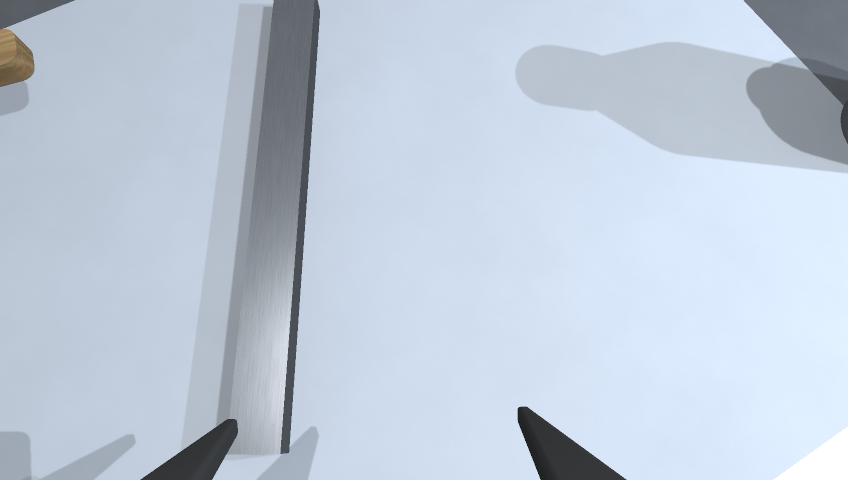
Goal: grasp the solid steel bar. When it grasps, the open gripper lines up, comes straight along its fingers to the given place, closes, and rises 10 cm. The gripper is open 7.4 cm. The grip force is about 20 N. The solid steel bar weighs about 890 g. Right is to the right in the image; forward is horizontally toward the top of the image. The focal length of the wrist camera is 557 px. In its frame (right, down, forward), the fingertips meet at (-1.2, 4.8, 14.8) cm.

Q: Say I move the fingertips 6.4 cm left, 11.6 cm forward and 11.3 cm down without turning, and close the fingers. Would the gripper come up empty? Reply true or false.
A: false

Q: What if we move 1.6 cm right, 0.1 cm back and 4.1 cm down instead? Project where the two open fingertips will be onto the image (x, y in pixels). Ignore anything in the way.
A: (322, 431) and (543, 421)
